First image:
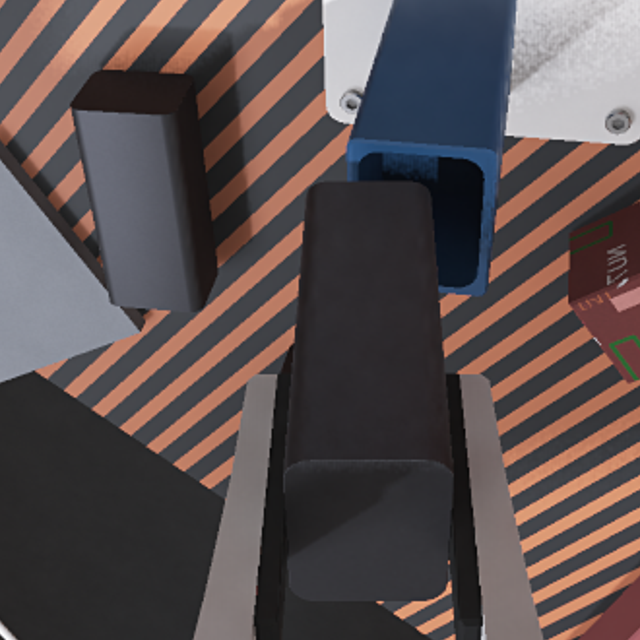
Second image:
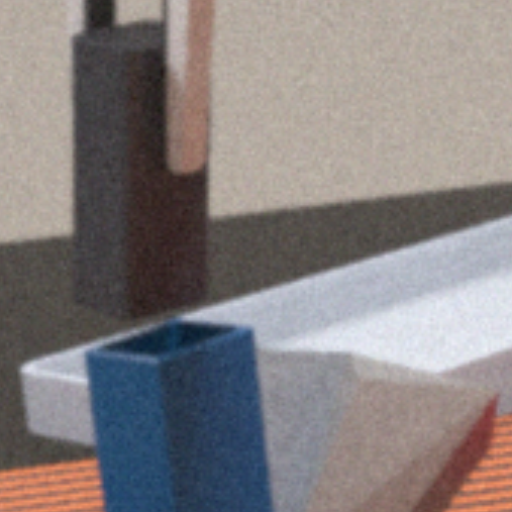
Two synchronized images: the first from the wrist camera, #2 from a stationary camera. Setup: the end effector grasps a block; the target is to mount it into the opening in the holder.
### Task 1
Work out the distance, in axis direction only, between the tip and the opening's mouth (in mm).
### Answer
6.9
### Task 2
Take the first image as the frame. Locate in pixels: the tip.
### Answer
(368, 247)
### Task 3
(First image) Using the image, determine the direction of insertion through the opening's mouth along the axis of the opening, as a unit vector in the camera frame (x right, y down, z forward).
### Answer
[0.15, -0.59, 0.80]
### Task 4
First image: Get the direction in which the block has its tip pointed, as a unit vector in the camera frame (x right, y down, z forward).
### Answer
[0.00, -0.58, 0.81]
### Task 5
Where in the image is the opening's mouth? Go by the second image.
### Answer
(168, 338)
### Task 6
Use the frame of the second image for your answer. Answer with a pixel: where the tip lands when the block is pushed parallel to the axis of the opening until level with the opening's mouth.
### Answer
(144, 335)
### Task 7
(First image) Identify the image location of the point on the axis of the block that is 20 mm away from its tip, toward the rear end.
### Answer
(368, 343)
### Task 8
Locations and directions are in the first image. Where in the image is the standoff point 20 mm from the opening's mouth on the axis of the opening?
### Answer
(400, 313)
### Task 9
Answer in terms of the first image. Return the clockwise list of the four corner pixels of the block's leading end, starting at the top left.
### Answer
(304, 181), (432, 181), (427, 308), (309, 308)
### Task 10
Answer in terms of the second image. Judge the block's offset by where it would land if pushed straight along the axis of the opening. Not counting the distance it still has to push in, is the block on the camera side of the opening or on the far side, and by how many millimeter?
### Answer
On the far side, 4.4 mm.
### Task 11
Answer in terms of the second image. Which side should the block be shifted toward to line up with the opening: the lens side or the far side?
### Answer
the lens side
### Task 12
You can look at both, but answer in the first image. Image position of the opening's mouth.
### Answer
(419, 222)
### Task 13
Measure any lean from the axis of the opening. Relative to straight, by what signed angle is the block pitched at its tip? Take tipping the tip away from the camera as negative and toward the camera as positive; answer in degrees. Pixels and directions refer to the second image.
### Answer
-5.7°
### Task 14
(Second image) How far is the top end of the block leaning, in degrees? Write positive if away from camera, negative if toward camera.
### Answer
-5.7°
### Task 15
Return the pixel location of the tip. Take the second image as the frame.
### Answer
(140, 299)
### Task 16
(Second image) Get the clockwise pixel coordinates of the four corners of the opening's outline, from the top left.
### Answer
(91, 349), (177, 320), (245, 327), (160, 357)
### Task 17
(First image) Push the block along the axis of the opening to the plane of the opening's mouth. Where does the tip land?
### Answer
(375, 218)
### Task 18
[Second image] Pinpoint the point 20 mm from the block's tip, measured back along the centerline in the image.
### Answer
(141, 194)
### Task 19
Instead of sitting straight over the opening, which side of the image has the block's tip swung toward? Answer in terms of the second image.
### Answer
Left
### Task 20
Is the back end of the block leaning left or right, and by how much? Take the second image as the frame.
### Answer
Right, 6.8°
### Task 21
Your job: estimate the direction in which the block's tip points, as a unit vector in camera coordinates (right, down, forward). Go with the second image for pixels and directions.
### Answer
[-0.04, 0.93, 0.36]
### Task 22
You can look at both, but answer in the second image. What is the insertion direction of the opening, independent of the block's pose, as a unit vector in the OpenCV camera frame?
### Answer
[0.09, 0.96, 0.28]
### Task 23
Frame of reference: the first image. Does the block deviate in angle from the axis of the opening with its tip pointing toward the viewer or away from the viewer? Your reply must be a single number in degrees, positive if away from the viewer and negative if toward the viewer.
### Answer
2.5
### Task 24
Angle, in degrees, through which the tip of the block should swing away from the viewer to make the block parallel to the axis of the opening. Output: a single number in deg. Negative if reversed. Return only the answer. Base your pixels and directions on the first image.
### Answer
-2.5
